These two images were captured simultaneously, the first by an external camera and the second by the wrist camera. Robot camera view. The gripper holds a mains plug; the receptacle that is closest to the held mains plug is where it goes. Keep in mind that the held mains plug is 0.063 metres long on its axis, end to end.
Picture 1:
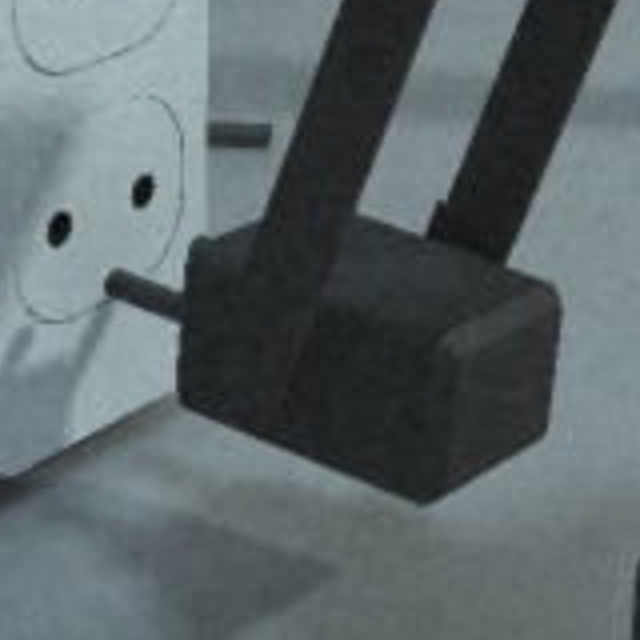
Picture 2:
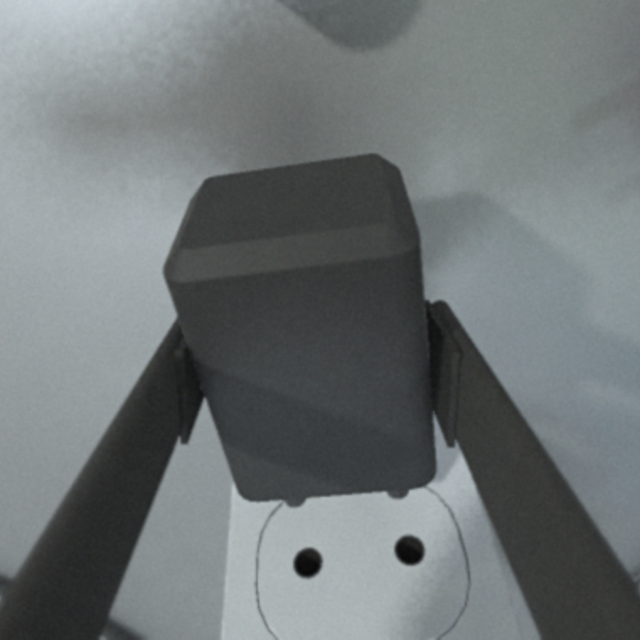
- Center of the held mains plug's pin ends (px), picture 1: x=154, y=264
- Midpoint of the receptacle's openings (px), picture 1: x=102, y=209
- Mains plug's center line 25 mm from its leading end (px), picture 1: x=288, y=315
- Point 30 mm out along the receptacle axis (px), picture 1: x=264, y=259
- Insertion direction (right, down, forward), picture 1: [-0.86, -0.21, 0.46]
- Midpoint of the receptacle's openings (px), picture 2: x=358, y=556
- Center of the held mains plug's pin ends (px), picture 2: x=346, y=494
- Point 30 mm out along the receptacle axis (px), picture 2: x=334, y=456
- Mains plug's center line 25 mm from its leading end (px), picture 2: x=327, y=398
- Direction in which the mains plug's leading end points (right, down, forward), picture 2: [0.17, 0.86, 0.49]
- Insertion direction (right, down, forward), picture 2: [0.18, 0.83, 0.53]
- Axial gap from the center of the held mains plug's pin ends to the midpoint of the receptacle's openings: 0.010 m
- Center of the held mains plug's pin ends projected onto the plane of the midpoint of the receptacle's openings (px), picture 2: x=353, y=523
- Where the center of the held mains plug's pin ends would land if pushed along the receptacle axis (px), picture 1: x=103, y=248
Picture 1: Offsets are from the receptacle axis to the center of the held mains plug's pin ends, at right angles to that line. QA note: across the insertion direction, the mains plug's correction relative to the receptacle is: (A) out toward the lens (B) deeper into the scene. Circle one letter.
A
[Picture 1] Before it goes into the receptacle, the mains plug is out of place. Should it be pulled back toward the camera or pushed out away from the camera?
Pulled back
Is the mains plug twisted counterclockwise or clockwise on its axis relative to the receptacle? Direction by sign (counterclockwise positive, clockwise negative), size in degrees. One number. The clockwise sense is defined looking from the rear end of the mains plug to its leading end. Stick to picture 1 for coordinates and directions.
-2
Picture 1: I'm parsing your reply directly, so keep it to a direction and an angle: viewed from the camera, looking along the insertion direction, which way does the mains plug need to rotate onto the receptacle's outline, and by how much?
counterclockwise 2°
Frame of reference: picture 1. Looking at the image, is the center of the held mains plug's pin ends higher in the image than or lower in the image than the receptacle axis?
Lower
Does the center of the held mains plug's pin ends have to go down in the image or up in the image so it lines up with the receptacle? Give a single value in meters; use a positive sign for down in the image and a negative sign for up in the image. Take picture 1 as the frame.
-0.005
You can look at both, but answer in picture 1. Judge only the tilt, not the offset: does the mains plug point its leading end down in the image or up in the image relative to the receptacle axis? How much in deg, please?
3° up
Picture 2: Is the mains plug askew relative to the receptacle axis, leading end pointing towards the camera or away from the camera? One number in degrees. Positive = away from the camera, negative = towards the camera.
-3
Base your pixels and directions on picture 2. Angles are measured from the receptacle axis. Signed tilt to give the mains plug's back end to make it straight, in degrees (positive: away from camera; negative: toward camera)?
-3°
